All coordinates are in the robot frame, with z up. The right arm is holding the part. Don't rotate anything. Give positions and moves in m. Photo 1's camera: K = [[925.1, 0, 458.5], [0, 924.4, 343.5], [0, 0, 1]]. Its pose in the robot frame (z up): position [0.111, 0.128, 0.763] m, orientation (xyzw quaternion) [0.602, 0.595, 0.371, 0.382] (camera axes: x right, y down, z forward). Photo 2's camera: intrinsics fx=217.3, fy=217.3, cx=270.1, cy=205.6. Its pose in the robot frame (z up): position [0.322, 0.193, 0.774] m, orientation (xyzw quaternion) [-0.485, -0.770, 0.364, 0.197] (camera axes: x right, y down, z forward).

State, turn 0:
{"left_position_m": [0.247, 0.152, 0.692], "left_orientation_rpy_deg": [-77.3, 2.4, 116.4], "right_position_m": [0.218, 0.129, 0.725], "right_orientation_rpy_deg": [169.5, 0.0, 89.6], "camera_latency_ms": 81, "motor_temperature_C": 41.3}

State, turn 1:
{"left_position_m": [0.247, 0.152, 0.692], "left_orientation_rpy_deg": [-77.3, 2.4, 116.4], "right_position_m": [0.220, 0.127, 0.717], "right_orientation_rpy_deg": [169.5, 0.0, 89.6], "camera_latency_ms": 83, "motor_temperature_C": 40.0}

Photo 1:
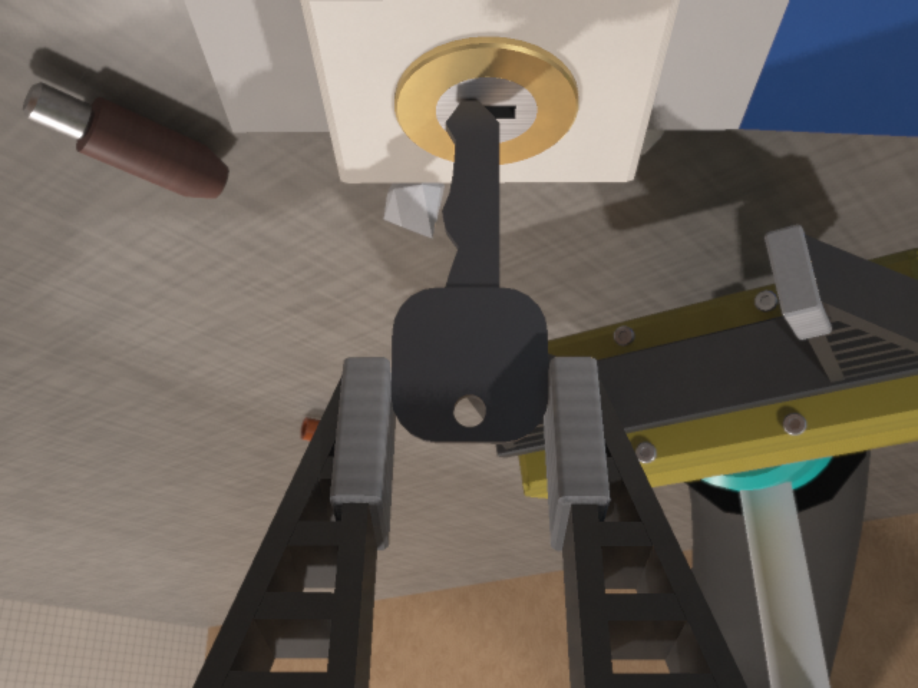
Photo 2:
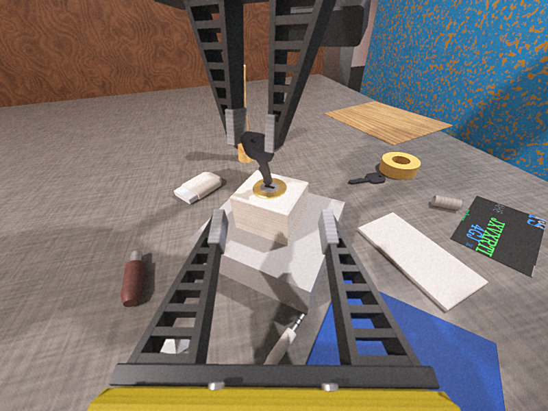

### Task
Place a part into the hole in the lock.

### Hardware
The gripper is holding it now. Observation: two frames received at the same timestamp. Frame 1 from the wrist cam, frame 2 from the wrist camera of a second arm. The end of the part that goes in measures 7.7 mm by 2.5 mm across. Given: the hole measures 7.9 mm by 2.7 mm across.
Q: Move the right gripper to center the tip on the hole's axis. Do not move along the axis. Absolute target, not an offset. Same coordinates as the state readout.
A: [0.222, 0.129, 0.717]
